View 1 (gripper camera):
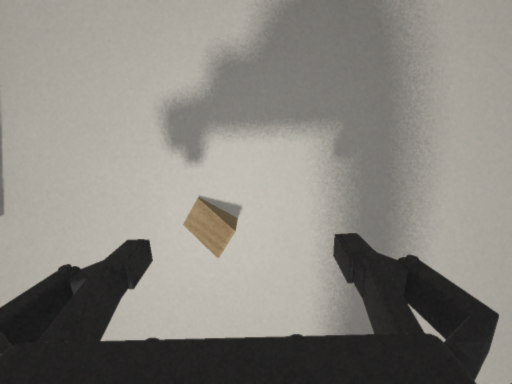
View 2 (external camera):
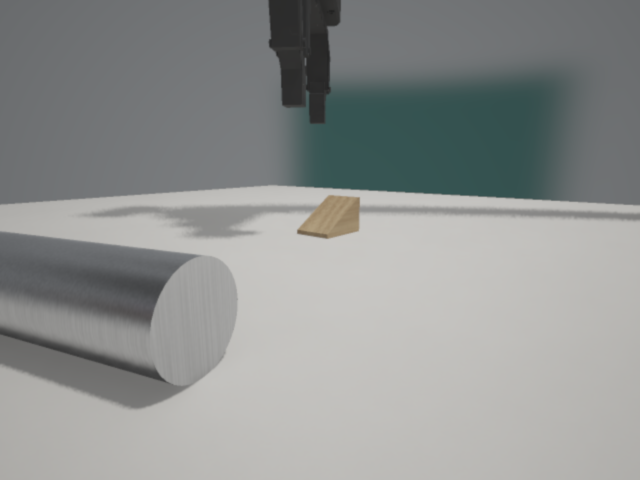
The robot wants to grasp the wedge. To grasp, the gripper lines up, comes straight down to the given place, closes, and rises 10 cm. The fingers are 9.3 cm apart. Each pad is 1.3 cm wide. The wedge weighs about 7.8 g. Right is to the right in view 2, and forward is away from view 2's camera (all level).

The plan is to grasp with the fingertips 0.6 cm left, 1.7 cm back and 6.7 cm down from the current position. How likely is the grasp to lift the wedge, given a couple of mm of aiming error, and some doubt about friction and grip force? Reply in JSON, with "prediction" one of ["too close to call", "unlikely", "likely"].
{"prediction": "unlikely"}
